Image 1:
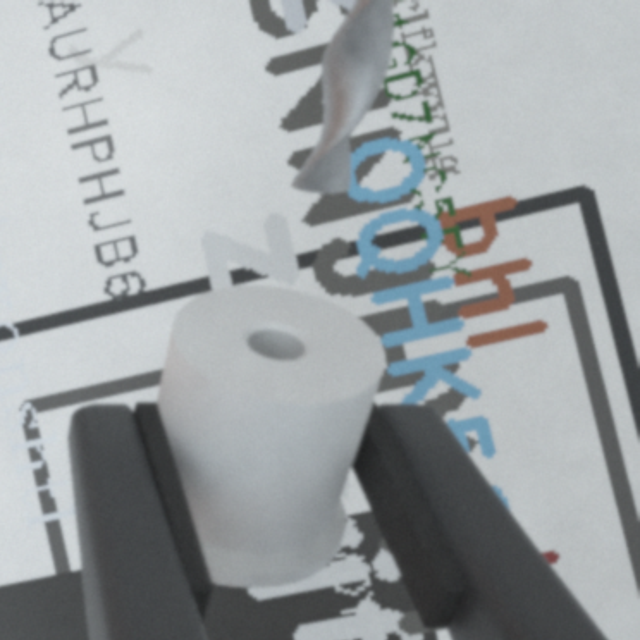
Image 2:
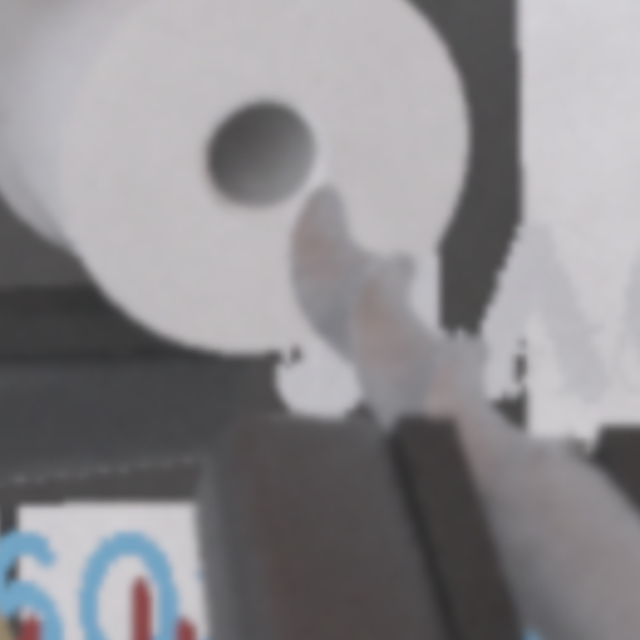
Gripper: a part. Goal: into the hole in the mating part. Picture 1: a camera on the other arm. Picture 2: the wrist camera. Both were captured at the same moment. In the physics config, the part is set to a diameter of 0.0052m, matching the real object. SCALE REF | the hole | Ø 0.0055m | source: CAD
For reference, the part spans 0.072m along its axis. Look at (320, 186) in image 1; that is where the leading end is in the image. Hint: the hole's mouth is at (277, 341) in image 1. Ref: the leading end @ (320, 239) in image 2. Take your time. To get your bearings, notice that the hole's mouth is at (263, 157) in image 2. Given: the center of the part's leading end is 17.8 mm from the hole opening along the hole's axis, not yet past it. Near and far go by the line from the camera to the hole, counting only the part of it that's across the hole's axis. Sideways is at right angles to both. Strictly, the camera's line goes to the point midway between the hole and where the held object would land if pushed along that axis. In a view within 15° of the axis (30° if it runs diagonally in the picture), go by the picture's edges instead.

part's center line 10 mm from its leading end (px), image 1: (350, 81)
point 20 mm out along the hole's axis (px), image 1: (327, 155)
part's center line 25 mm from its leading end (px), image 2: (447, 399)
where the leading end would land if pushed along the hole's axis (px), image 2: (232, 147)
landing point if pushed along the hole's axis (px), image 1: (275, 350)
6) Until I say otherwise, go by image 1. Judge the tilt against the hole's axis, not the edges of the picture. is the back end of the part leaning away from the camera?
no
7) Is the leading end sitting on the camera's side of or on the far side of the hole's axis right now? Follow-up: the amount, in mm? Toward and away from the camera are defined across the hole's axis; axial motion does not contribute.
1.7 mm to the camera's side
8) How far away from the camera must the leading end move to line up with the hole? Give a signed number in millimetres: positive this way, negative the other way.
+1.7
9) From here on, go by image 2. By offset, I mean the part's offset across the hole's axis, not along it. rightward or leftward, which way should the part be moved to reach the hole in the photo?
rightward
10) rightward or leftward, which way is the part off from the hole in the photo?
leftward
